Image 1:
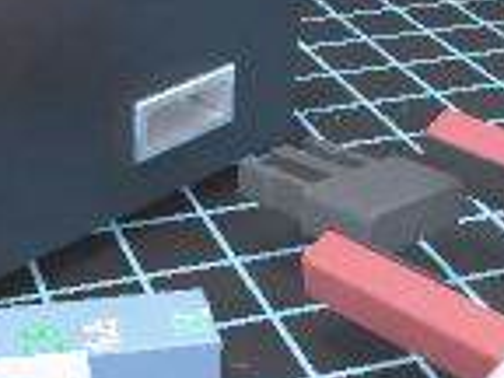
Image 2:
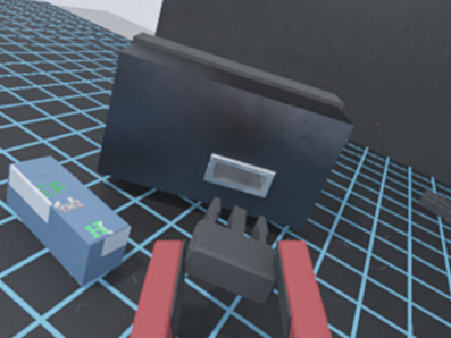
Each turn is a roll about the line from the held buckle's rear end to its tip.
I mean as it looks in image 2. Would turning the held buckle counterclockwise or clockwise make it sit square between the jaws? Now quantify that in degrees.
22° counterclockwise
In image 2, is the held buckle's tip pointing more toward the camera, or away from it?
Away
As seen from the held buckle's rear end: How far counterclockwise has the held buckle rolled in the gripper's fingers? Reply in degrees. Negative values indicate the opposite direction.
-22
